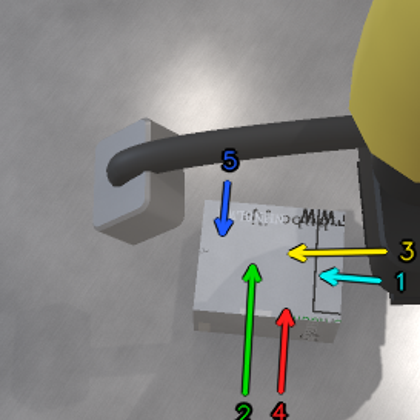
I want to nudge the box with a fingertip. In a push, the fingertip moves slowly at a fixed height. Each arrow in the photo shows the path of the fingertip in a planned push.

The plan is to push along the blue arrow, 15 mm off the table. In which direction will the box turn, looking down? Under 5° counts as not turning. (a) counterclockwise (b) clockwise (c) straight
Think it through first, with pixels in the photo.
The push goes from (227, 182) to (222, 233).
In the photo, it goes mostly down.
The center of mass is at (268, 271).
The push's line passes left of the center of mass.
Pushing down, left of the center of mass, turns it counterclockwise.
Answer: a
